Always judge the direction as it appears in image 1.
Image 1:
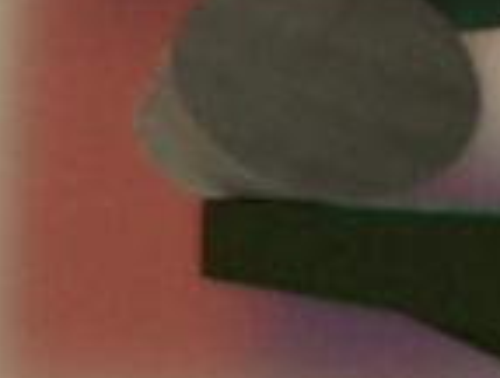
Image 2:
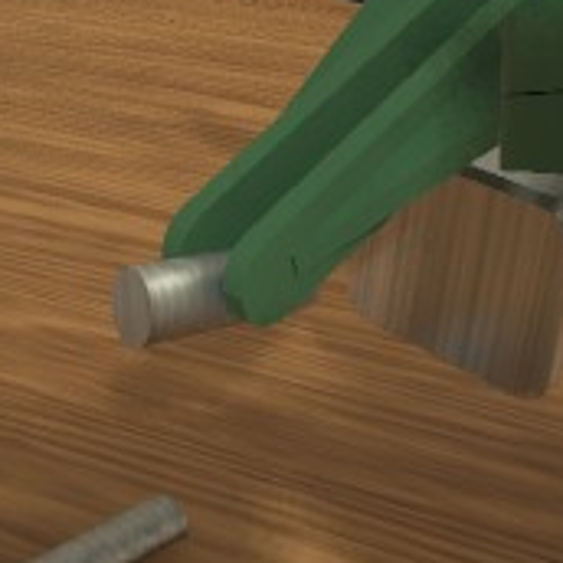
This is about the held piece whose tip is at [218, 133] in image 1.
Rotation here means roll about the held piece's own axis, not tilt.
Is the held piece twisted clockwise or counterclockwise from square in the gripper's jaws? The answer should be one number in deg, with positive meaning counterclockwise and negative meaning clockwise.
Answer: -19
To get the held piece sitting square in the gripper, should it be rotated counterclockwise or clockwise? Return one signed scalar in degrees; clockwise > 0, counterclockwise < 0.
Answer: -19
